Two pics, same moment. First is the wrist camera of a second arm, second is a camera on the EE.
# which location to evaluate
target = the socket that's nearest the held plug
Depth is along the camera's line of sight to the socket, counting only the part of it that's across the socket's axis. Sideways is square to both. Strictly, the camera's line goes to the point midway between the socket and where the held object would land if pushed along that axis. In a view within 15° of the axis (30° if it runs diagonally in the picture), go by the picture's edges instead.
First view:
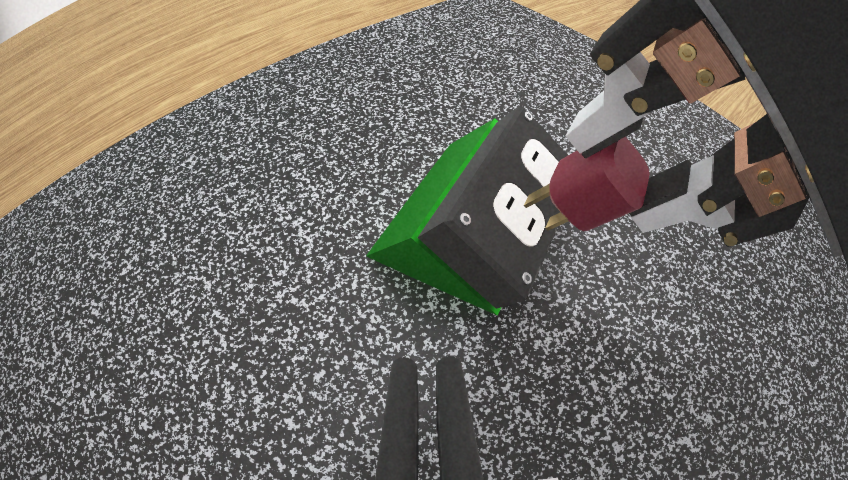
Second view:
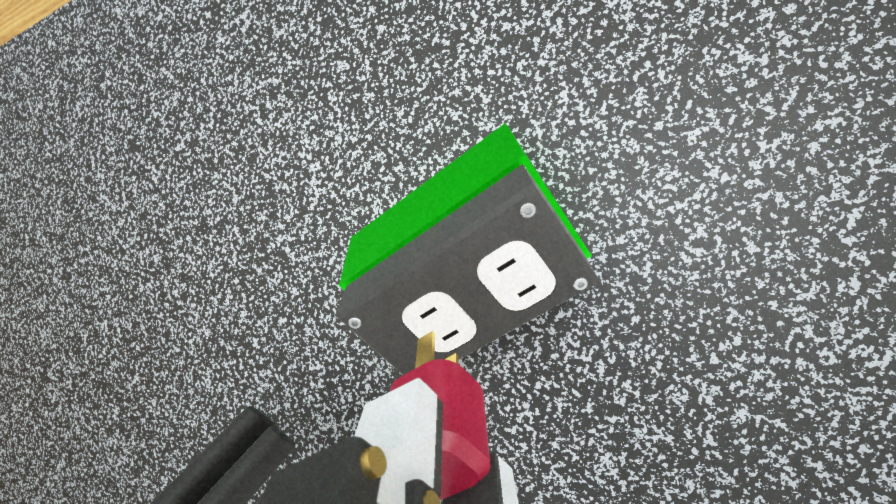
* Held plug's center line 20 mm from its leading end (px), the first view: [576, 193]
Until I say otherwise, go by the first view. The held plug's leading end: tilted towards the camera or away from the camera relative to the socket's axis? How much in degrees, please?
0°
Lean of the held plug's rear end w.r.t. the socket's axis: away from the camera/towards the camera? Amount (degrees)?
0°
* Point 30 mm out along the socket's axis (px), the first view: [576, 185]
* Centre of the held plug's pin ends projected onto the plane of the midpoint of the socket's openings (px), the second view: [439, 330]
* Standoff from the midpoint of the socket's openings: 8.5 mm
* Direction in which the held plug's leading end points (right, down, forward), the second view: [0.00, -0.51, 0.86]
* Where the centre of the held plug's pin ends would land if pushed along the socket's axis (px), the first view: [522, 220]
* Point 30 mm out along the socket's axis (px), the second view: [437, 391]
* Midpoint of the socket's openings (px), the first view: [521, 213]
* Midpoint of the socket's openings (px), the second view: [439, 324]
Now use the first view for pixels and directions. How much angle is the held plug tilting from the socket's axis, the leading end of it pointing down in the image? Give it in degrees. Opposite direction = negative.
0
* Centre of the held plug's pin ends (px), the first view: [537, 213]
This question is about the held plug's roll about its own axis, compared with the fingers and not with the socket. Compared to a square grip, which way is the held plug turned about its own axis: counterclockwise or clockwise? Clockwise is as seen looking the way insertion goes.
Counterclockwise
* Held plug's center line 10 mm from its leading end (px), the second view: [437, 368]
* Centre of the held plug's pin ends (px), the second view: [438, 346]
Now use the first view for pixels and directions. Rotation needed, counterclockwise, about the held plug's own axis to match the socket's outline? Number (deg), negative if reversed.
0
